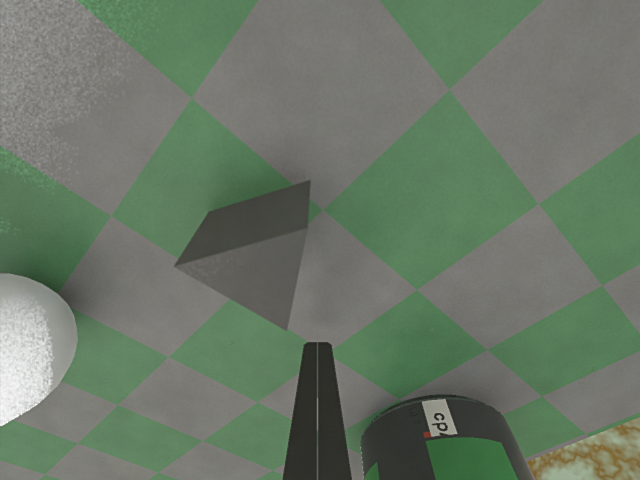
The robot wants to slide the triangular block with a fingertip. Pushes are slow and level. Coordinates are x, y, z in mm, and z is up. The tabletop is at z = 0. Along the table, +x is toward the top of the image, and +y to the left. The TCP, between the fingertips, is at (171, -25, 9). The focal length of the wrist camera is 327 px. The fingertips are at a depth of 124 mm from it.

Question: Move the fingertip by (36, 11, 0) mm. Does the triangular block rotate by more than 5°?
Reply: No.
